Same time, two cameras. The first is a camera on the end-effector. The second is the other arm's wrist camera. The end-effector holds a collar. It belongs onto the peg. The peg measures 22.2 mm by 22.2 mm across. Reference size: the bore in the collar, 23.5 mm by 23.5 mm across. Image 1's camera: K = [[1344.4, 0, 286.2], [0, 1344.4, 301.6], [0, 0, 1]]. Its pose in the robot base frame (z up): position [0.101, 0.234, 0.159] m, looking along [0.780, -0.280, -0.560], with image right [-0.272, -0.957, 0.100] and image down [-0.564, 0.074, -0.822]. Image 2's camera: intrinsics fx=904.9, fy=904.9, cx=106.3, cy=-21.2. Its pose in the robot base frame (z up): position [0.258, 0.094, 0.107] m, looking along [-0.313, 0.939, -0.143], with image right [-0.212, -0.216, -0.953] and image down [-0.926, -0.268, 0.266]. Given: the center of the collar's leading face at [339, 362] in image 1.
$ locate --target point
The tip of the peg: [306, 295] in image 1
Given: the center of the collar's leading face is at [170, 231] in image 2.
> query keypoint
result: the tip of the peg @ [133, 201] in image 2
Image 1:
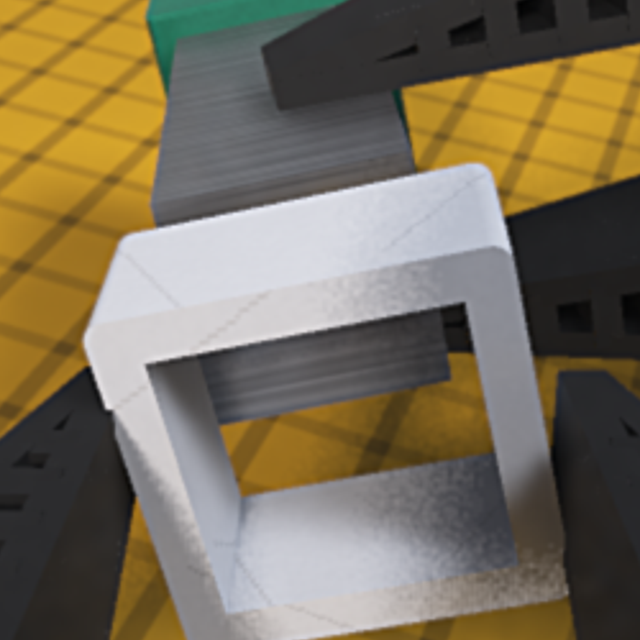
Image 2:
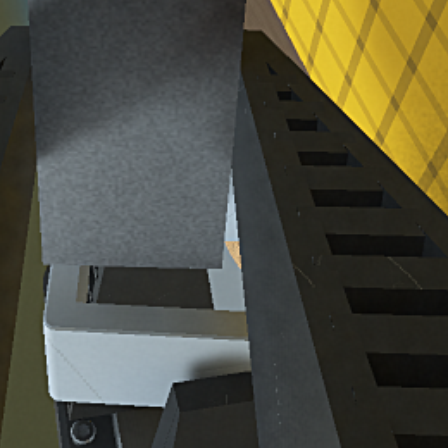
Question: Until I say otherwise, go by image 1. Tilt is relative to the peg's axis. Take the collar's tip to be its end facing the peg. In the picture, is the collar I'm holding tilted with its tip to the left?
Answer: No
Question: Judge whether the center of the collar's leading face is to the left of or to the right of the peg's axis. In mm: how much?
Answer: right, 2 mm
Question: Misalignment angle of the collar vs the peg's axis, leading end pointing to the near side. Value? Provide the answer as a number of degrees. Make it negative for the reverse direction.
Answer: 0.6
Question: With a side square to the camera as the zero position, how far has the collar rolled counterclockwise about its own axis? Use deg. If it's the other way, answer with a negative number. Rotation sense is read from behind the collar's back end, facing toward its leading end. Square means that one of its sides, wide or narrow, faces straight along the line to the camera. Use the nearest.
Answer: 13.3
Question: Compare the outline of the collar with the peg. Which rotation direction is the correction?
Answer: Clockwise
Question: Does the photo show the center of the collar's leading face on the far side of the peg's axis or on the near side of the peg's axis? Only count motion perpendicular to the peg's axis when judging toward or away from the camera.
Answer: far side
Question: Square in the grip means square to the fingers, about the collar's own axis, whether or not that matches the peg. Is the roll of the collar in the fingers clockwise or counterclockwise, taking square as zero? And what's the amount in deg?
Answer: counterclockwise, 12.9 degrees
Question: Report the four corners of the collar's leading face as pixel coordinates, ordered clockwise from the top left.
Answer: [113, 236], [488, 158], [548, 479], [211, 538]
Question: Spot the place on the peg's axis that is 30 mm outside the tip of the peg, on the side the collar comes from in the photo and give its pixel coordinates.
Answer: [326, 489]
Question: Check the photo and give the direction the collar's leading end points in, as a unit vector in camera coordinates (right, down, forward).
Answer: [0.04, -0.45, 0.89]
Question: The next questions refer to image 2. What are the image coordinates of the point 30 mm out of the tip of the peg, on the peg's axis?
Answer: [130, 345]
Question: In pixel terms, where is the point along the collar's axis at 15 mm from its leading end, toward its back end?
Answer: [167, 299]
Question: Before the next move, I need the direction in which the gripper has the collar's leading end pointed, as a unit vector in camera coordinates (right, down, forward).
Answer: [-0.01, -0.81, -0.58]
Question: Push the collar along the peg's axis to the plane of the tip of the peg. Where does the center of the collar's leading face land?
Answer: [171, 211]
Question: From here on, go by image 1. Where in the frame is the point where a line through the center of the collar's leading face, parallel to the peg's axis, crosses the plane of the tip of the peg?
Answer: [336, 343]
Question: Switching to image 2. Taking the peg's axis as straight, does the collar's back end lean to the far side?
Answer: yes
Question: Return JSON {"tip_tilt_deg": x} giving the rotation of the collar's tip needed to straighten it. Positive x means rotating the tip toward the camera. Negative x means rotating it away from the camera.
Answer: {"tip_tilt_deg": -4.3}
